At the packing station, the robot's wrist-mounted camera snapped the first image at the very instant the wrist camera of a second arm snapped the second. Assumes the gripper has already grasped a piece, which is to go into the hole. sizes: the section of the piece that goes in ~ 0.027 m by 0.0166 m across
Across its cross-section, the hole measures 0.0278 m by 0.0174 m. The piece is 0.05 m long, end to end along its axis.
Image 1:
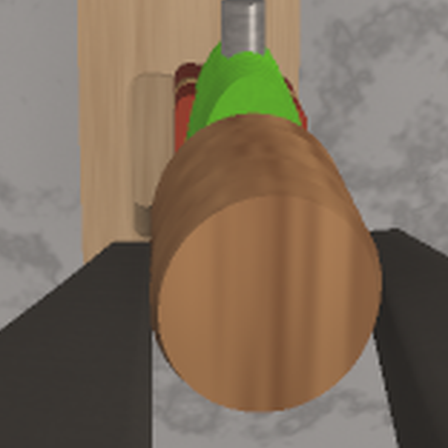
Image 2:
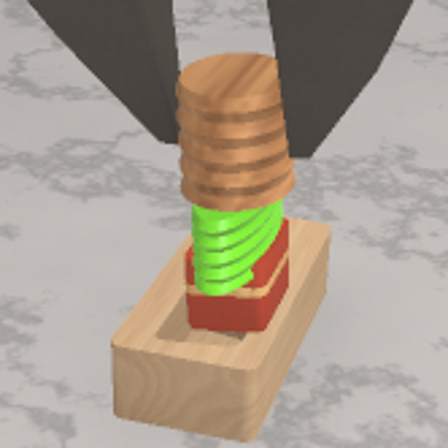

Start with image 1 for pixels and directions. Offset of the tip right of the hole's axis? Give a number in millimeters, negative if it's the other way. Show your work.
Tip at (232, 143), hole at (193, 160)
Gap along the axis ≈ 1.2 mm
Pushed straight in, it lands at (231, 140)
Its miss has a component of 42.5 px right
Scale that way ≈ 6.96 px/mm
Offset = 42.5 / 6.96 = 6.1 mm
=> 6.1
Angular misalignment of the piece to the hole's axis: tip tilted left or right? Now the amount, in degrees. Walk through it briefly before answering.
Tip at (232, 143)
30 mm back along its center line: (251, 229)
If it were straight, that would be at (265, 228)
The difference has a component of 13.7 px left
At about 8.8 px/mm, that's 13.7 / 8.8 = 1.6 mm
Its back end leans asin(1.6 / 30) = 3° that way, so its tip points right
=> Right, 3°
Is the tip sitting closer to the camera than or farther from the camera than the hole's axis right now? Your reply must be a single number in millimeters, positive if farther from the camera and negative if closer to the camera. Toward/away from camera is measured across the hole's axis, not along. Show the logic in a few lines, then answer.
Image 1: tip at (232, 143), hole at (193, 160)
Image 2: tip at (241, 304), hole at (212, 312)
Let g be the gap along the axis, d the offset away from image 1's camera, and s the offset to the right in image 1
s ≈ 6.1 mm
In image 1 it looks -1.3 mm out along the axis: 0.39 g + 0.92 d - 0.05 s = -1.3
In image 2 it looks 1.8 mm out along the axis: 0.87 g - 0.49 d - 0.02 s = 1.8
Solving: g = 1.3 mm, d = -1.6 mm
=> -1.6
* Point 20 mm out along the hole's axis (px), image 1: (207, 215)
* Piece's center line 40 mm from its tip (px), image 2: (237, 124)
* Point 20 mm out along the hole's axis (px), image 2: (214, 226)
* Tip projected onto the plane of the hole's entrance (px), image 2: (241, 309)
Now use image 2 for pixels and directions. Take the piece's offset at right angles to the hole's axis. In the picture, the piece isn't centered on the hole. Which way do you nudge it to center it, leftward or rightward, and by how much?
Leftward, 6.1 mm
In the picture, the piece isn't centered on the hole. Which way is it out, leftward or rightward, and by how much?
Rightward, 6.1 mm
